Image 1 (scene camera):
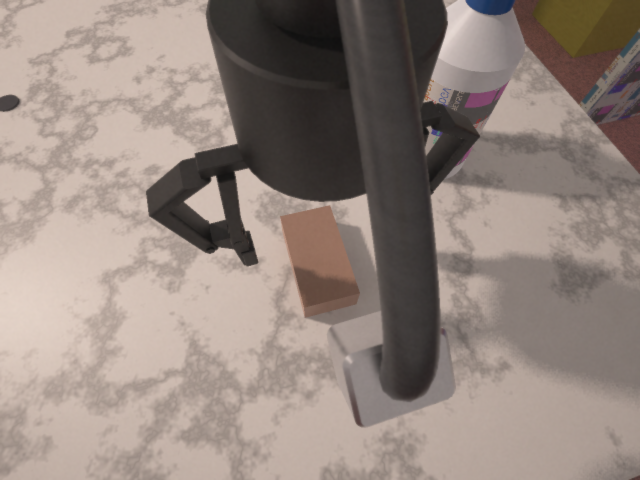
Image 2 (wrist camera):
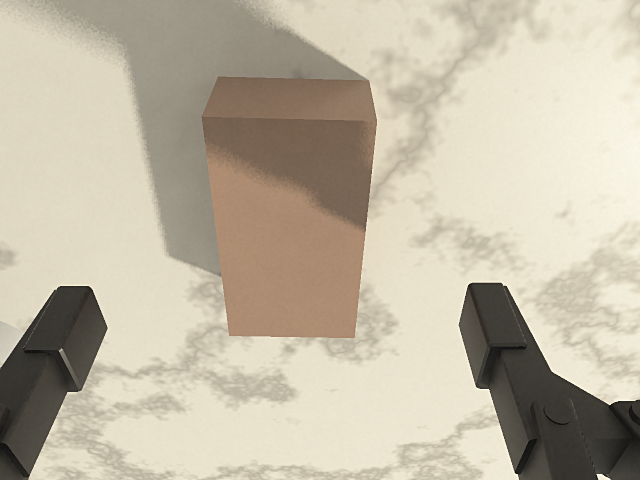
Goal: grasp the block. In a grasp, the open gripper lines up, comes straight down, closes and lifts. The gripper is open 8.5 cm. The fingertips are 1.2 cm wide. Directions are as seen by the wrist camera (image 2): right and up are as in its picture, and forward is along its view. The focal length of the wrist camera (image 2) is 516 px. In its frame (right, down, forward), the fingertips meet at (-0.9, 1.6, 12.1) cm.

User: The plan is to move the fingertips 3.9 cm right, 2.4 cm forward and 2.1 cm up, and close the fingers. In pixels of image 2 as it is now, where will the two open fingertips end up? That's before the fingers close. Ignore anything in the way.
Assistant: (274, 223) and (577, 220)

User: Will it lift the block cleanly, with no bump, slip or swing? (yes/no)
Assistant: no

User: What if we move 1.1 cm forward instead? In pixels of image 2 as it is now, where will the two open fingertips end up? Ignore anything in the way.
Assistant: (118, 302) and (449, 299)

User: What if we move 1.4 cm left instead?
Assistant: (43, 307) and (404, 304)

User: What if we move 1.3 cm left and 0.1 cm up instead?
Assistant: (44, 302) and (405, 299)

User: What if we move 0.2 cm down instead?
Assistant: (101, 316) and (462, 313)

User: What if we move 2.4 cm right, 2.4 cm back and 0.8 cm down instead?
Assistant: (172, 369) and (623, 365)

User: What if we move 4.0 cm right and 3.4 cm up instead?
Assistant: (272, 162) and (634, 158)

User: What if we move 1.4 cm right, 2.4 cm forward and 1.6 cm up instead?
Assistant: (185, 240) and (488, 238)
